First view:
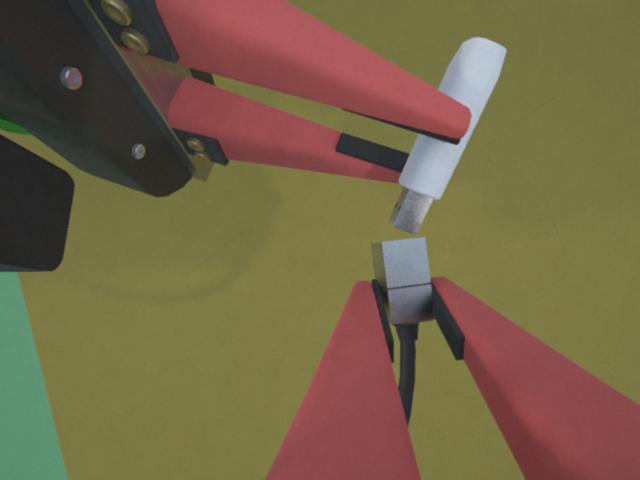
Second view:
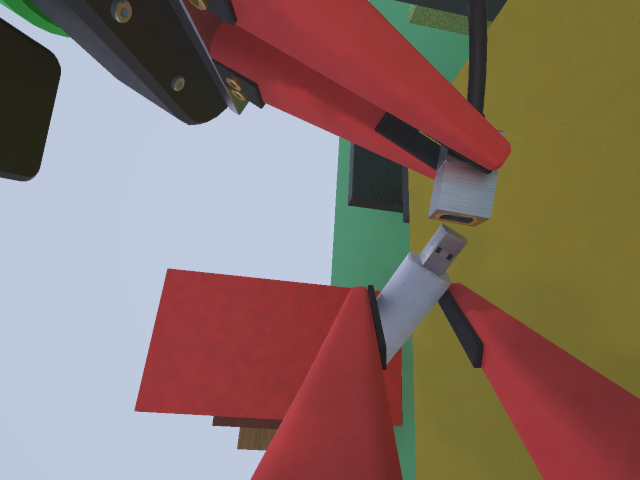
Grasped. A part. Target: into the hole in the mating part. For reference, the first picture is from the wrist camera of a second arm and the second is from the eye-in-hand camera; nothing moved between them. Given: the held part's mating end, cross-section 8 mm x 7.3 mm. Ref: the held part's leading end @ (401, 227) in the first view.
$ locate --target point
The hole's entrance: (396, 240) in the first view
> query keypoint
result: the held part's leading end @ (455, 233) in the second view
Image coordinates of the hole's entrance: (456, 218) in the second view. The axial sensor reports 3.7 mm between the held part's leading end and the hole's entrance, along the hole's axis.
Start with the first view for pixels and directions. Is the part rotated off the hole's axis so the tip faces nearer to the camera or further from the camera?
further
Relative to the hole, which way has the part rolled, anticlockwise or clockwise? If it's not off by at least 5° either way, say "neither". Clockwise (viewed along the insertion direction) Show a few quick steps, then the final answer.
Across its tip, its midline runs from (390, 223) to (411, 231)
Matched to the hole, that would run from (390, 223) to (411, 231)
So it's rolled about 0°
Answer: neither
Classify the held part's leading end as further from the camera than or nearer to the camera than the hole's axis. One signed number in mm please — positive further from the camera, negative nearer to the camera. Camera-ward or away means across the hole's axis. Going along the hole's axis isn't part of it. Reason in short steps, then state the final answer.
The first view: tip at (401, 227), hole at (396, 240)
The second view: tip at (455, 233), hole at (456, 218)
Let g be the gap along the axis, d the offset away from the first view's camera, and s the offset to the right in the first view
s ≈ 1.9 mm
In the first view it looks 3.8 mm out along the axis: 1.0 g = 3.8
In the second view it looks 0.3 mm across the axis (right is positive): 0.85 d - 0.52 s = 0.3
Solving: g = 3.8 mm, d = 1.5 mm
Answer: +1.5
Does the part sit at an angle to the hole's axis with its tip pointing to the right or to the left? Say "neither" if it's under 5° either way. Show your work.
Tip at (401, 227)
50 mm back along its center line: (479, 57)
If it were straight, that would be at (381, 67)
The difference has a component of 92.9 px to the right
At about 3.68 px/mm, that's 92.9 / 3.68 = 25.2 mm
Its rear end leans asin(25.2 / 50) = 30° that way, so its tip points to the left
Answer: left
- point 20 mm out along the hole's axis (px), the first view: (388, 175)
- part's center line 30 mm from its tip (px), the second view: (396, 311)
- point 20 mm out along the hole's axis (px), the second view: (444, 290)
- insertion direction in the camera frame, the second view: [0.21, -0.97, 0.10]
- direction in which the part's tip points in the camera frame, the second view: [0.47, -0.80, -0.37]
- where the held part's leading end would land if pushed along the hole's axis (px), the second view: (457, 220)
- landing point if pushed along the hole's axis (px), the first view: (402, 239)
